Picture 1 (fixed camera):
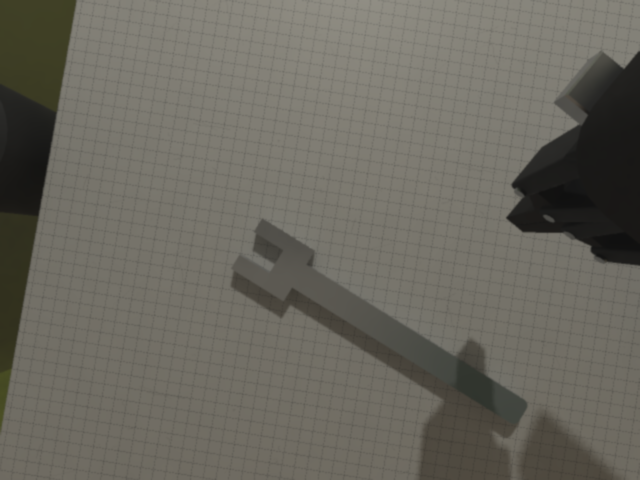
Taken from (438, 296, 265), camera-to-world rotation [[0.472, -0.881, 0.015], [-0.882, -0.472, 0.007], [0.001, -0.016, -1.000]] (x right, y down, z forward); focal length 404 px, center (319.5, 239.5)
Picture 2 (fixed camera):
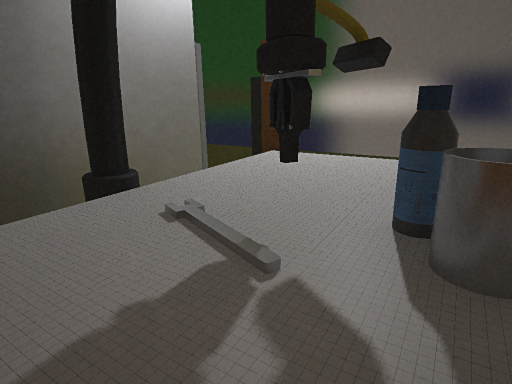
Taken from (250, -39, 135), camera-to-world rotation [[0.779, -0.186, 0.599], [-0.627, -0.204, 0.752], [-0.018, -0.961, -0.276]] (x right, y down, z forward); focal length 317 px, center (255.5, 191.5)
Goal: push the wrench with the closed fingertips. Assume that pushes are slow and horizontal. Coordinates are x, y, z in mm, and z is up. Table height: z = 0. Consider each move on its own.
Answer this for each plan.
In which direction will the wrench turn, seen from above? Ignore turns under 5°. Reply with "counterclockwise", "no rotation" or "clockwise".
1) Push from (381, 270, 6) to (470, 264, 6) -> clockwise
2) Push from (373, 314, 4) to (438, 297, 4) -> clockwise
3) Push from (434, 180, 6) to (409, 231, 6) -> clockwise
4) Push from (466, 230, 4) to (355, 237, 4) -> clockwise
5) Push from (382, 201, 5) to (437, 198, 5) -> counterclockwise
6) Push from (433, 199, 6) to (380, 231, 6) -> clockwise
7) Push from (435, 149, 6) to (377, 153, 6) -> clockwise
